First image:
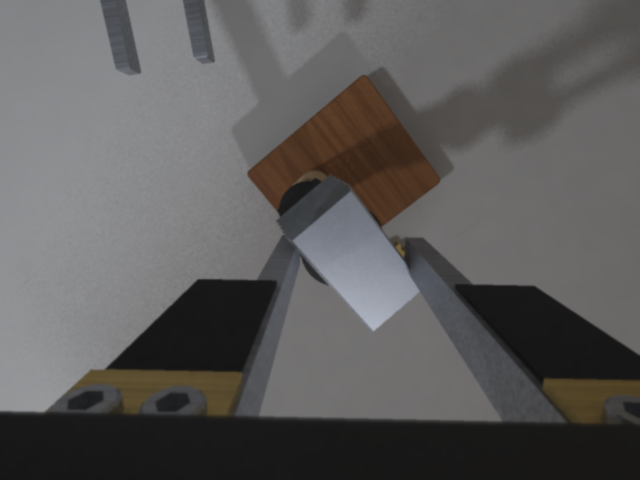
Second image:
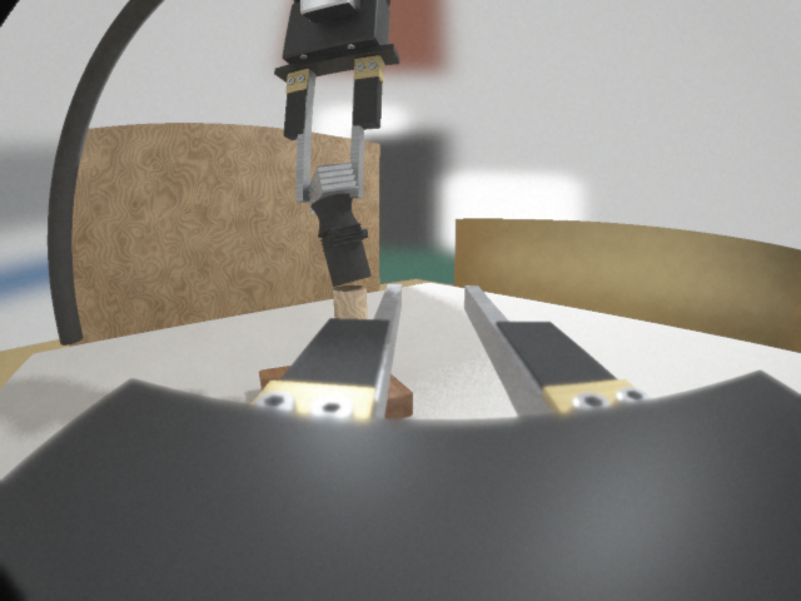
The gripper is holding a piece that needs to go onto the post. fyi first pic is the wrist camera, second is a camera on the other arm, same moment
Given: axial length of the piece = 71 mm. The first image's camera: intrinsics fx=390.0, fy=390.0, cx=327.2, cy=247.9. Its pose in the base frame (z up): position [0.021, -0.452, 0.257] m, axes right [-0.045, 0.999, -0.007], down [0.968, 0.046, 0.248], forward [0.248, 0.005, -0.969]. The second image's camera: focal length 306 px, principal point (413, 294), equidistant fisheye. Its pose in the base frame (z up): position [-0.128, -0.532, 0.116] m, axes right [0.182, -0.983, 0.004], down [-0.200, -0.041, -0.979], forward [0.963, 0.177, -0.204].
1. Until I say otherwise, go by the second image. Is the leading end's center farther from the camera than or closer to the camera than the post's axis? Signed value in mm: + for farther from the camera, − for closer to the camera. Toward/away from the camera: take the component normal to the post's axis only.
2.6

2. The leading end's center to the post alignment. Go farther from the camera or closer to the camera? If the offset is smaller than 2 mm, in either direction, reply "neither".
Closer

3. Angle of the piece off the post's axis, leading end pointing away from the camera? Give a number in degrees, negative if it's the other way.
-10

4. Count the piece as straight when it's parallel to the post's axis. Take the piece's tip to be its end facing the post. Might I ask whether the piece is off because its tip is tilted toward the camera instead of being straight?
Yes
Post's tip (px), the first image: (309, 201)
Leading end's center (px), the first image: (306, 209)
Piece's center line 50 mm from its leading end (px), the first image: (340, 243)
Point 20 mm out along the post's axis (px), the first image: (306, 208)
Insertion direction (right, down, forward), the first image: [0.01, -0.25, 0.97]
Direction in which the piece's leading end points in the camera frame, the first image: [-0.27, -0.32, 0.91]
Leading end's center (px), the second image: (352, 281)
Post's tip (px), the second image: (349, 288)
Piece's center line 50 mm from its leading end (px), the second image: (333, 205)
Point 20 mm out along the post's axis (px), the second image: (348, 255)
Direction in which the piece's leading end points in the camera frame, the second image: [0.26, 0.96, 0.08]
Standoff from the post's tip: 3.6 mm
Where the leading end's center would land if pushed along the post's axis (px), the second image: (352, 287)
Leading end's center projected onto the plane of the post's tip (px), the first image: (307, 208)
